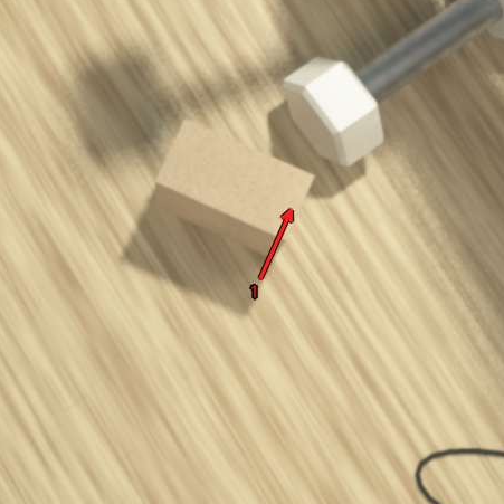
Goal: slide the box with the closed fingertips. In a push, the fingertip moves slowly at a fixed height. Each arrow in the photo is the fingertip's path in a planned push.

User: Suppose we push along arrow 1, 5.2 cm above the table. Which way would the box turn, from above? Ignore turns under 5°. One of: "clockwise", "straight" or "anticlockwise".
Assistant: anticlockwise
